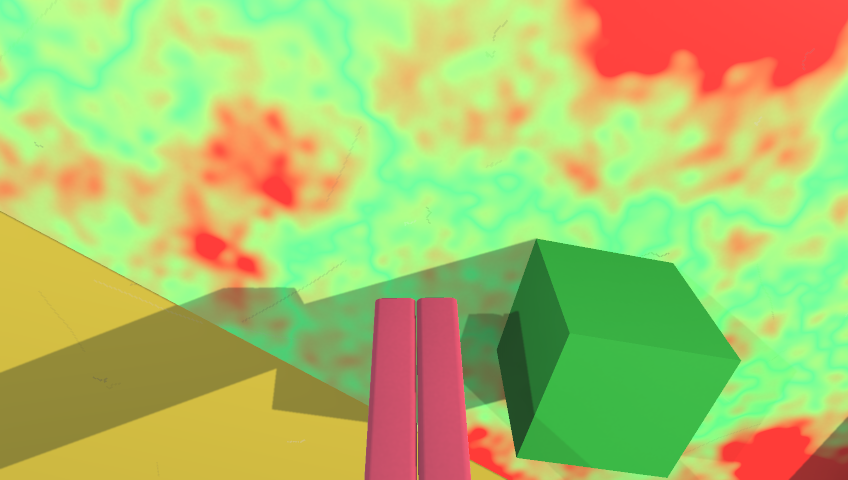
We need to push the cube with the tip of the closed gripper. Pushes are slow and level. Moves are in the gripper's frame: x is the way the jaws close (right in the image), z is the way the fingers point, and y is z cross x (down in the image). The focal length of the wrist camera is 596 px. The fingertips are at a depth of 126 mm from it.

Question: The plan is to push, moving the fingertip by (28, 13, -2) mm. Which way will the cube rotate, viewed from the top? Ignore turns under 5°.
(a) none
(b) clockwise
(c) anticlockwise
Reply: c
